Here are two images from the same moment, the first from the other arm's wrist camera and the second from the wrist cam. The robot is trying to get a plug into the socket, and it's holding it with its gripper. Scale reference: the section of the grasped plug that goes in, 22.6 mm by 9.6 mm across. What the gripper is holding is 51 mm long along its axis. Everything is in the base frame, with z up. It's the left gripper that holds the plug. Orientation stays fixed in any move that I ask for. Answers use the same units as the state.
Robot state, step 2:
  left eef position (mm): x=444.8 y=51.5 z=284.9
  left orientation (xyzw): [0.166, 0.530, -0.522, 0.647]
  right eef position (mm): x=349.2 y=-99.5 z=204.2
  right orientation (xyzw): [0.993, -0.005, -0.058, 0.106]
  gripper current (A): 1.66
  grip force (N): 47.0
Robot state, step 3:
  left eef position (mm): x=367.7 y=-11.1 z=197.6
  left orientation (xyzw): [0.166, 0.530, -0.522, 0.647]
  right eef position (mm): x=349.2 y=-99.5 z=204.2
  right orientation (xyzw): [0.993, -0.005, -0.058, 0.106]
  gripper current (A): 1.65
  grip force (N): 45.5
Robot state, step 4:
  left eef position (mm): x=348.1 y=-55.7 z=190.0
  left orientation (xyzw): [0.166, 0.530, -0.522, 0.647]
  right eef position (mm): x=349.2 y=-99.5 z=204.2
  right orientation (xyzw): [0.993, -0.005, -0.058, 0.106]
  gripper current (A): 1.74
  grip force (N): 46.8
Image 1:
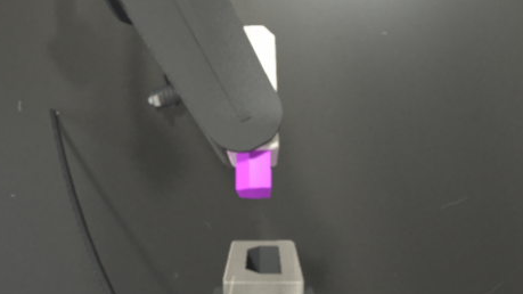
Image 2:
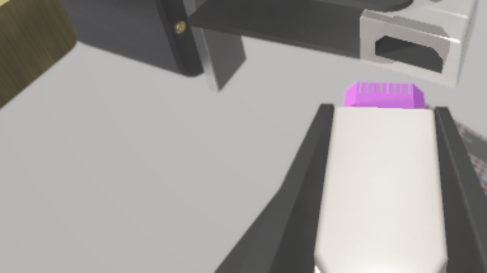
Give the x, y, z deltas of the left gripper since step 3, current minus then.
x=-19.6 y=-44.6 z=-7.6
